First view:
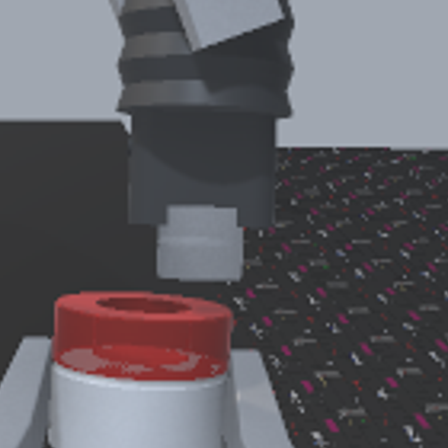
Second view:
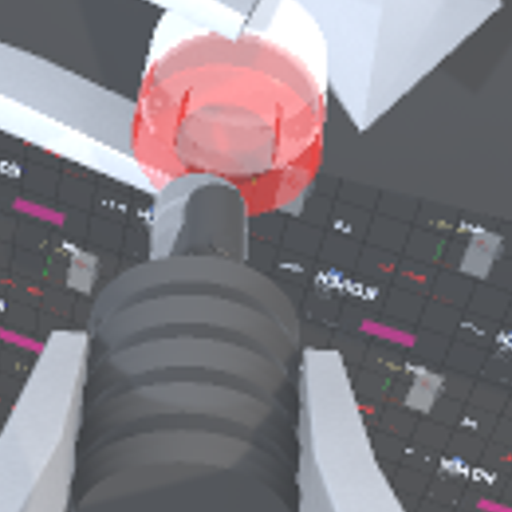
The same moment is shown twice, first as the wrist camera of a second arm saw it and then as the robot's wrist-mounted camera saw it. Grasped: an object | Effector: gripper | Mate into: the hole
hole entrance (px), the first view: [144, 305]
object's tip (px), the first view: [199, 277]
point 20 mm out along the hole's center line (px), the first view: [151, 179]
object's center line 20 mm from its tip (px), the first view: [203, 150]
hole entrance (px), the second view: [225, 145]
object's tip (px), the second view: [200, 206]
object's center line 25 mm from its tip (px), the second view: [194, 327]
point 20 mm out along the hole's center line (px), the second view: [211, 236]
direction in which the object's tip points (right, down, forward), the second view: [0.06, -0.61, 0.79]
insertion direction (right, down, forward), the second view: [0.13, -0.61, 0.78]
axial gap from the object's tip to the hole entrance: 5.0 mm
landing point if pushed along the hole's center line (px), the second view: [203, 185]
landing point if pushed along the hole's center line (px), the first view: [197, 308]

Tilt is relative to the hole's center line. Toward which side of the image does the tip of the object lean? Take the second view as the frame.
Left

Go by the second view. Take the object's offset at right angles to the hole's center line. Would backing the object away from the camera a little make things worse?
Yes

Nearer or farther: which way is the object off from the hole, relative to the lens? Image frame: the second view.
Farther

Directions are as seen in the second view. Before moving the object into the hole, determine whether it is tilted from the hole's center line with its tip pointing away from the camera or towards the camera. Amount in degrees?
1° away

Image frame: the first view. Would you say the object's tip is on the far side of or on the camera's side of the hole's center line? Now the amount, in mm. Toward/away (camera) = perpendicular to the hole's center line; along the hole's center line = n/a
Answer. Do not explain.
0.4 mm to the camera's side
